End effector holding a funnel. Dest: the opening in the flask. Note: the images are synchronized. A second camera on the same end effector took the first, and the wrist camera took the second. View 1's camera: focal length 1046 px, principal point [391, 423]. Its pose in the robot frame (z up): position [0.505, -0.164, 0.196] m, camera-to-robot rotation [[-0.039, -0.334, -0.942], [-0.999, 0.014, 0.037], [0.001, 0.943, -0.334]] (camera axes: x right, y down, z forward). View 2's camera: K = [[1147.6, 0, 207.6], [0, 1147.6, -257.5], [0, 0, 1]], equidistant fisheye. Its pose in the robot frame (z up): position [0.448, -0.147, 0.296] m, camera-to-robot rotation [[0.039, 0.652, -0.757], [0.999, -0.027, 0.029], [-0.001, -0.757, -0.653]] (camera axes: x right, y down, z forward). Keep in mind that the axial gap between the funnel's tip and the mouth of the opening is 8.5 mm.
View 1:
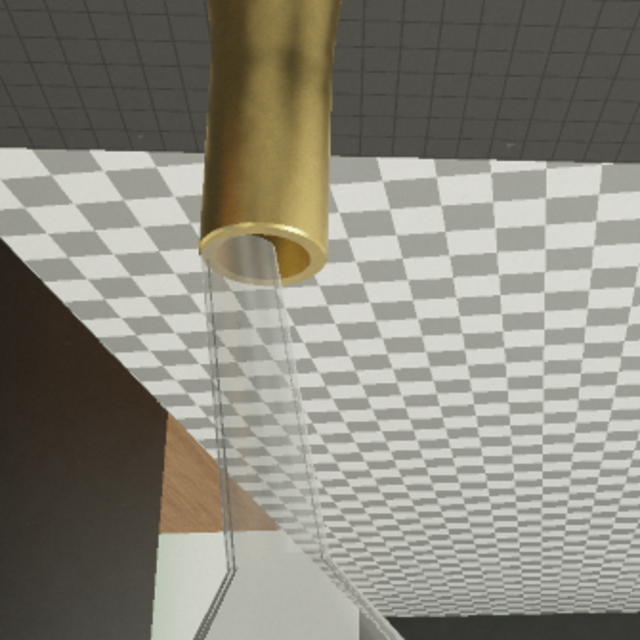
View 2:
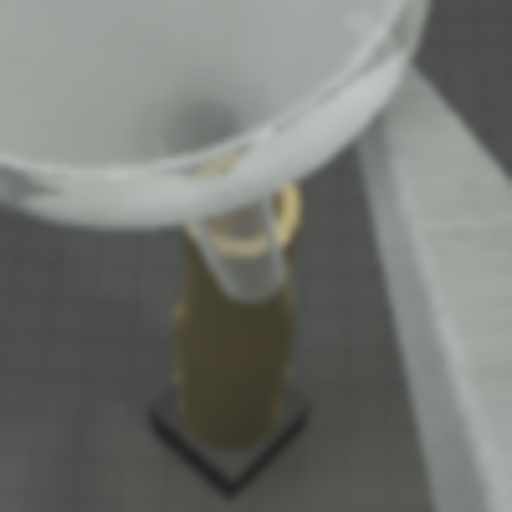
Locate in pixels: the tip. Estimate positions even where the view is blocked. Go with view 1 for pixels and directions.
[238, 254]
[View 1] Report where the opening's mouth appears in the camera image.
[263, 257]
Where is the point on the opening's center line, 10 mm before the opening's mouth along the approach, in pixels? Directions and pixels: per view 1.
[260, 315]
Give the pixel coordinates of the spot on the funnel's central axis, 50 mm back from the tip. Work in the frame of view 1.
[284, 610]
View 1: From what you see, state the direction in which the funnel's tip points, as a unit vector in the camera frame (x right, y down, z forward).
[-0.16, -0.93, 0.33]
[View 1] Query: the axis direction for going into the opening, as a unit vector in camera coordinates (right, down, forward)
[0.00, -0.94, 0.33]
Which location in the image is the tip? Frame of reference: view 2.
[252, 272]
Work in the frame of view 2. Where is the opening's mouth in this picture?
[241, 203]
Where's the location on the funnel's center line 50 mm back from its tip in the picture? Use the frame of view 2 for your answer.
[197, 116]
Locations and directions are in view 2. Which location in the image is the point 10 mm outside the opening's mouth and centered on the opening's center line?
[242, 176]
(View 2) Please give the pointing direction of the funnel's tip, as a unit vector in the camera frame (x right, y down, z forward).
[0.16, 0.75, 0.64]
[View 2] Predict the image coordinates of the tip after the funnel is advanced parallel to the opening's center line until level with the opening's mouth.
[250, 292]
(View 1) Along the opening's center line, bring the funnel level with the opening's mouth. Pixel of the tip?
[241, 200]
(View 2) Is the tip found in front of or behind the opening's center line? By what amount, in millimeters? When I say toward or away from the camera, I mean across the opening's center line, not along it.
In front, 16.6 mm
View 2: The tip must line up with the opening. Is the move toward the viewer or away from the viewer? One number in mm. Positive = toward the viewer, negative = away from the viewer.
-16.6
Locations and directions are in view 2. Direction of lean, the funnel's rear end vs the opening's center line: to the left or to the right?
Left
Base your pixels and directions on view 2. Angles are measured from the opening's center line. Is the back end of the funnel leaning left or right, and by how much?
Left, 9°
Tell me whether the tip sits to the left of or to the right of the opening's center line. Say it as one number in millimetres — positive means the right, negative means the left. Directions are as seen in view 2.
2.5
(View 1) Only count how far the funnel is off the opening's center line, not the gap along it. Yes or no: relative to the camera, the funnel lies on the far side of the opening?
No
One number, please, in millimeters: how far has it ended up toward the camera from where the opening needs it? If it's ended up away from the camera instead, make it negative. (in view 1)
+16.4 mm
